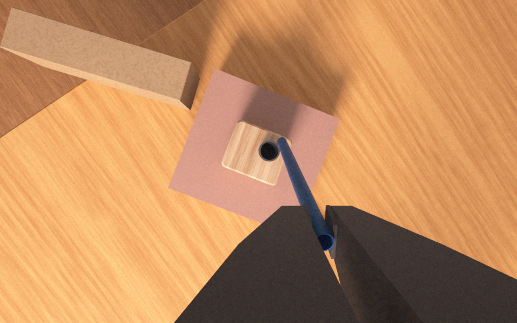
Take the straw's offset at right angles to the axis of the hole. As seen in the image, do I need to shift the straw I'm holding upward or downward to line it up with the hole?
downward
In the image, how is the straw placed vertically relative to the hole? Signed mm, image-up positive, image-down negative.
+6.2 mm
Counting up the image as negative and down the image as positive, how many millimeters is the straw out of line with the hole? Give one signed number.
-6.2 mm
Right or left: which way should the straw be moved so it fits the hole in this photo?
left
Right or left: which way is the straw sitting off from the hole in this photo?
right
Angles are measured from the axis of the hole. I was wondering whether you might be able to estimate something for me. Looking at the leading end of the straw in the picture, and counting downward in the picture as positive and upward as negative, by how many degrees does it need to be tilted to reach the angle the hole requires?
+17°
